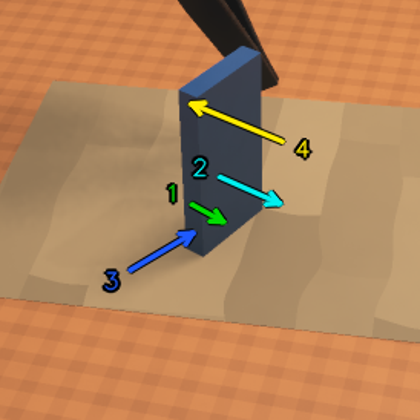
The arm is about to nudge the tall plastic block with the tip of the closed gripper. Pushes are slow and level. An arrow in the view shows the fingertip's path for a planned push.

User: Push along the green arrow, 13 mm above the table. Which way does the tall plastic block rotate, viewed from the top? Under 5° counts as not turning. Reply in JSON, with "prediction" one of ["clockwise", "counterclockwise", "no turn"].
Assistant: {"prediction": "counterclockwise"}
